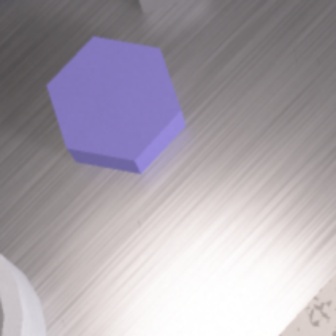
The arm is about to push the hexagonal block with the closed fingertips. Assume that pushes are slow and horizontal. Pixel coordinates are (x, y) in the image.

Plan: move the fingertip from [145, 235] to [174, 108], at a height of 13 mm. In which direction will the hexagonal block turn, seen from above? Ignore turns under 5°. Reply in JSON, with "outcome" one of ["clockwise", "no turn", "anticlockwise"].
{"outcome": "anticlockwise"}
